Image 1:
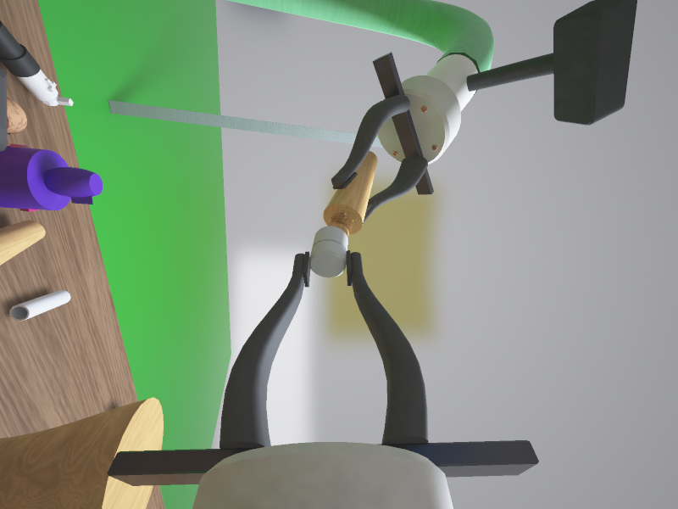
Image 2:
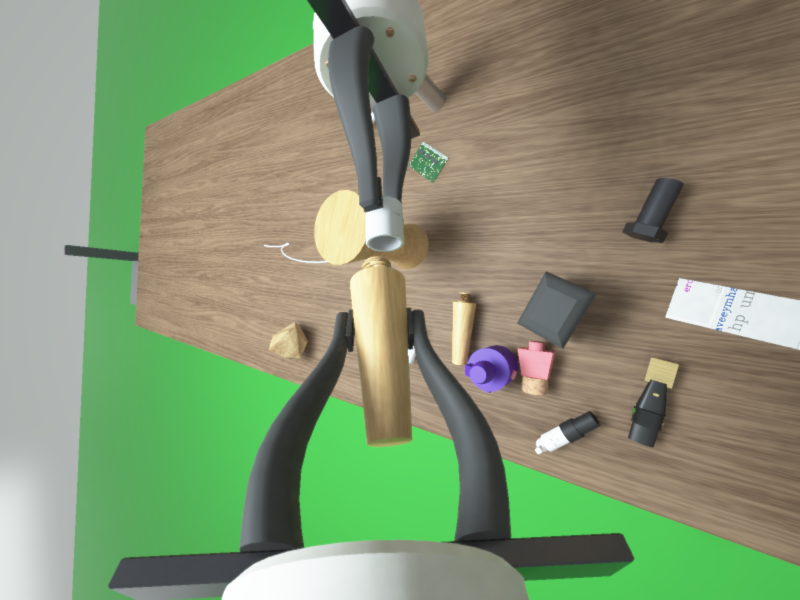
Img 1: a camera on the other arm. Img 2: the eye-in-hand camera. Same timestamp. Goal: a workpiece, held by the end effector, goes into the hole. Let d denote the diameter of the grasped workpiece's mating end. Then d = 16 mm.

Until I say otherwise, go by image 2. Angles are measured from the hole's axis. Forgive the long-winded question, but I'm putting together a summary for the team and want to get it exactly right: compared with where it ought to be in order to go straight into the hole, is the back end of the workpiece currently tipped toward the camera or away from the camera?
Toward
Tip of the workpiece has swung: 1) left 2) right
1
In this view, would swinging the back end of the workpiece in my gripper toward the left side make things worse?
No
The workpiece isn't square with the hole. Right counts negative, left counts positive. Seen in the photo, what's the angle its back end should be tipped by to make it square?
3°
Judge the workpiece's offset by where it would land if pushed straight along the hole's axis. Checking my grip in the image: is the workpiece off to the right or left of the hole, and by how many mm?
Left, 5 mm
